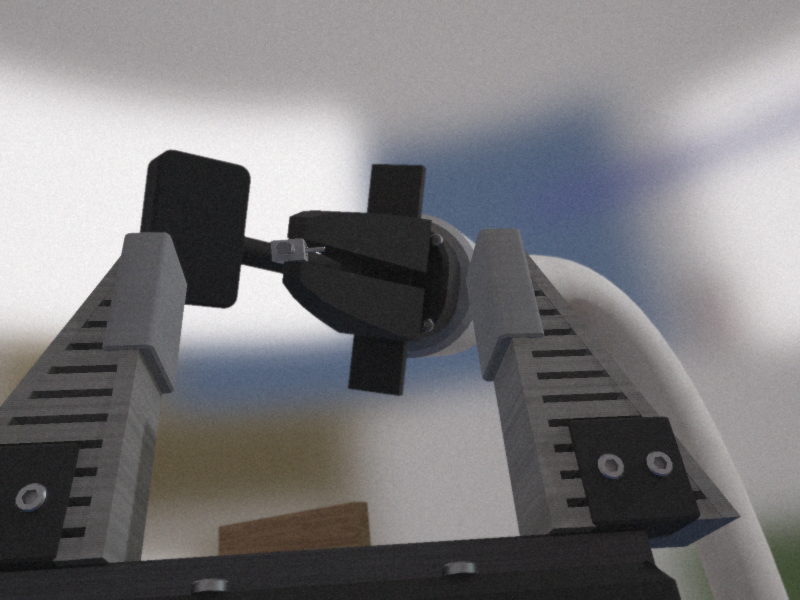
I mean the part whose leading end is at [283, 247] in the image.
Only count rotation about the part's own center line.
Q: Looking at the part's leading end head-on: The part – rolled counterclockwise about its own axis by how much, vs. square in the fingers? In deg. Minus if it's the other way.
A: 11

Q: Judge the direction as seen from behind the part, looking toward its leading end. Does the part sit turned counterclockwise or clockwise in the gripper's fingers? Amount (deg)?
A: 11° clockwise
